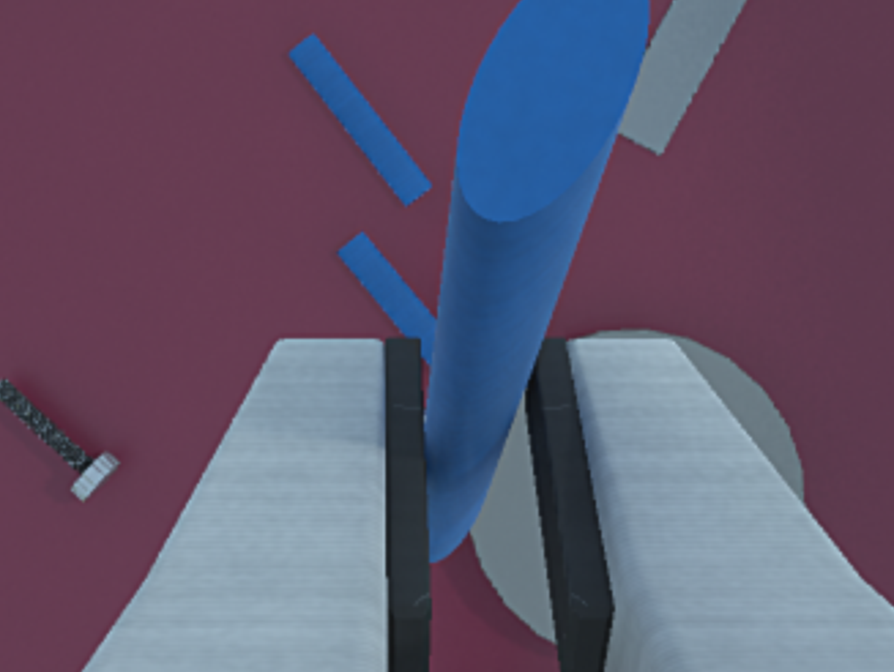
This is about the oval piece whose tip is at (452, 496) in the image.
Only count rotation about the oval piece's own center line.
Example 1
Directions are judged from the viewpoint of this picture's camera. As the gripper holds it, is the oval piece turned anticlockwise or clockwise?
clockwise

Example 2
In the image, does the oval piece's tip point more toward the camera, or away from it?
away

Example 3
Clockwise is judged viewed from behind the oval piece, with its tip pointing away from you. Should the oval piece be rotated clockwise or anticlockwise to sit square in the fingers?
anticlockwise
